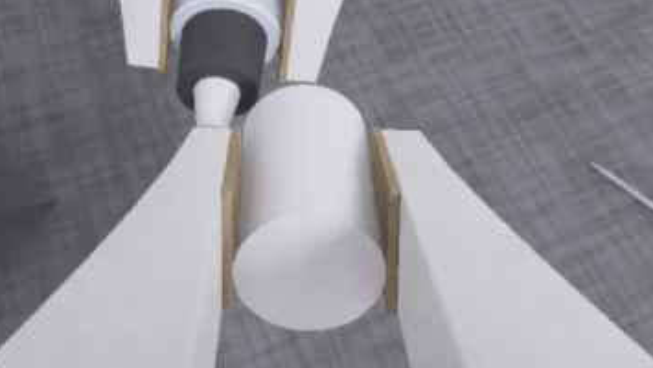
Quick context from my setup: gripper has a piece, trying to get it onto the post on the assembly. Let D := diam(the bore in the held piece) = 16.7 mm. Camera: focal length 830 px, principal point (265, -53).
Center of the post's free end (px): (211, 132)
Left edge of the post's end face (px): (197, 131)
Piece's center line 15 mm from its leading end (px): (306, 200)
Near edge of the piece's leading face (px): (309, 84)
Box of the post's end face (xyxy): [197, 124, 225, 141]
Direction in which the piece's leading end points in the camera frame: [0.02, -0.40, 0.92]
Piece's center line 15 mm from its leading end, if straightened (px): (300, 223)
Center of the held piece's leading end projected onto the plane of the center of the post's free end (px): (304, 118)
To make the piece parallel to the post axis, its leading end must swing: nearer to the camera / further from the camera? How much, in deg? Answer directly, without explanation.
19 degrees nearer
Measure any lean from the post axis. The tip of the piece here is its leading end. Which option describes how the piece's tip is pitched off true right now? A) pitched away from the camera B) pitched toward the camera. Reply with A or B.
A
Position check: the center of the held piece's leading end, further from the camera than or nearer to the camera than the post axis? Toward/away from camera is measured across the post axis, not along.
Nearer
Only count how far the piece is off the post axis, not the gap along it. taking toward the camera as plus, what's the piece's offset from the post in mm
+6 mm
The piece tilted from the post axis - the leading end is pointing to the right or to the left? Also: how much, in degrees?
1 degree left
